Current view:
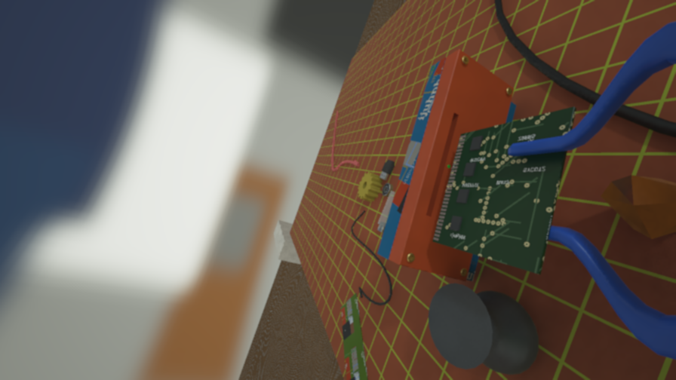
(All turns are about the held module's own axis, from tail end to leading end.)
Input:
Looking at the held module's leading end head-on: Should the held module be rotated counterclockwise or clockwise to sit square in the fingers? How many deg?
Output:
clockwise, 17°
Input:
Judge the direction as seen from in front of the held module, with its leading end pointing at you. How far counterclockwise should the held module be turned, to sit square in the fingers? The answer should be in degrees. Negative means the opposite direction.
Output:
-17
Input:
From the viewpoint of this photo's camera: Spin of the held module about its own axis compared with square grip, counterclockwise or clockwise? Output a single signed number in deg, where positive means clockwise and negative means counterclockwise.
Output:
+17
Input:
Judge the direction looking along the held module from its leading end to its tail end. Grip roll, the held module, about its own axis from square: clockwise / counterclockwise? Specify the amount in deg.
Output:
counterclockwise, 17°
